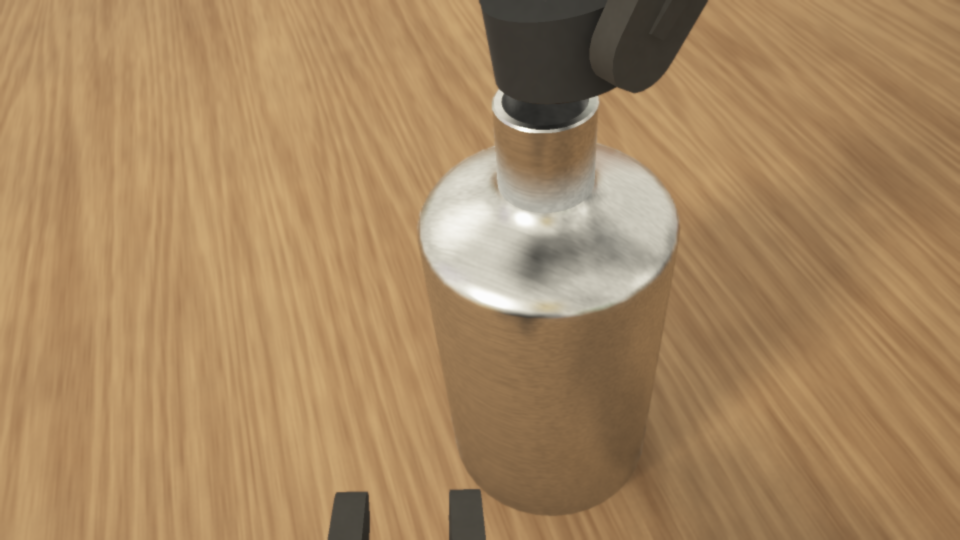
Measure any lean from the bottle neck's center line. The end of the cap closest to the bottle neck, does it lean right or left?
It leans right.
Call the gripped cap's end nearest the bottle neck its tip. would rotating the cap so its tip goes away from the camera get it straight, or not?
yes
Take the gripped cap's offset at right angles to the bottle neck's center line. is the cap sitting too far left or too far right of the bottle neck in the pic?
too far right
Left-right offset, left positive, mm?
-3.6 mm
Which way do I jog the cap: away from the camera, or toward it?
away
